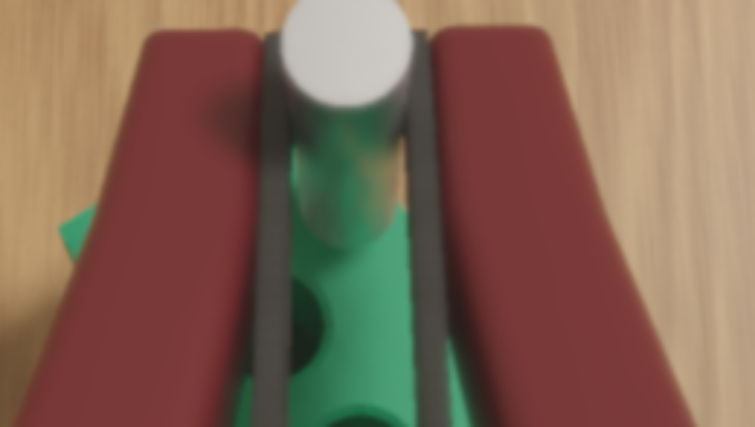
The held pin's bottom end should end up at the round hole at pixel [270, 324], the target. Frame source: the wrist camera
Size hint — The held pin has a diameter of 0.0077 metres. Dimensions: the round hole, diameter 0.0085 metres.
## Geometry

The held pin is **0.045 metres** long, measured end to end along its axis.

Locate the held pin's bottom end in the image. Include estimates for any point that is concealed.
(348, 200)
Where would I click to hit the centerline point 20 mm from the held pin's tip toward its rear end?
(347, 141)
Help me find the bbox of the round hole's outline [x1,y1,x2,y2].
[216, 269, 324, 380]
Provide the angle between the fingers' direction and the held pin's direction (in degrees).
56.6
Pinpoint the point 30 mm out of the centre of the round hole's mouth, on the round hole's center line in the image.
(271, 245)
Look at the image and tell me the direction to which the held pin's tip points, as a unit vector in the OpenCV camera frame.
[0.02, 0.39, 0.92]
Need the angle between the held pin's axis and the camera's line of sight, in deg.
11.8
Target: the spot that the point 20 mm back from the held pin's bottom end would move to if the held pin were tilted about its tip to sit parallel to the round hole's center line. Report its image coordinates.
(358, 136)
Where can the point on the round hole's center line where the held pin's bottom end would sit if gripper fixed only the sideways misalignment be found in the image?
(270, 318)
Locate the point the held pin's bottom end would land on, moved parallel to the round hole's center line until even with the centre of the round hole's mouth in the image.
(347, 208)
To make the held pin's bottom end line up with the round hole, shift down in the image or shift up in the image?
Down
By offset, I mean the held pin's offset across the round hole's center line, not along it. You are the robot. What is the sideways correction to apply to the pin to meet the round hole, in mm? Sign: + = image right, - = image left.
-6.1 mm
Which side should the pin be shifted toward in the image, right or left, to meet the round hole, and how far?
Left, 6.1 mm
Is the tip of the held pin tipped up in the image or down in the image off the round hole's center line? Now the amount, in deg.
0.9° up
